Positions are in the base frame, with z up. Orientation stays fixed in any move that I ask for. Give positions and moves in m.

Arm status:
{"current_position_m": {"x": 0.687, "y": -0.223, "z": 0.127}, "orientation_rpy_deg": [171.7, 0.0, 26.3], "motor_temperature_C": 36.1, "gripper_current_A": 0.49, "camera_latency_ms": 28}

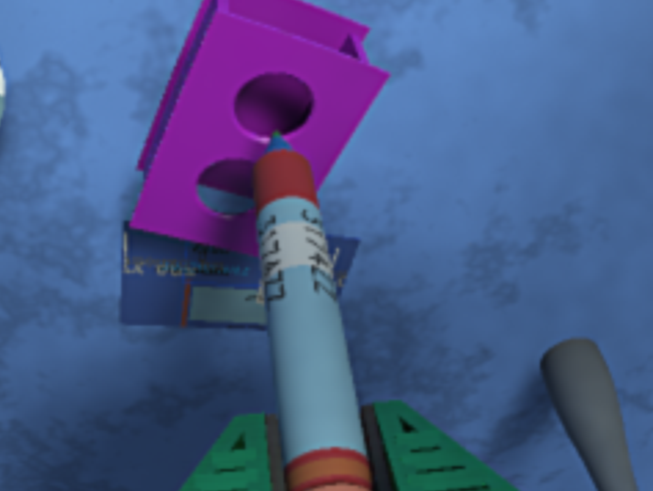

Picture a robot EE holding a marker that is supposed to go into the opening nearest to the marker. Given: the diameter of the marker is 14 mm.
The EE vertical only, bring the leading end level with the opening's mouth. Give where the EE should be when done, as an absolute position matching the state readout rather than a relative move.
{"x": 0.687, "y": -0.223, "z": 0.117}
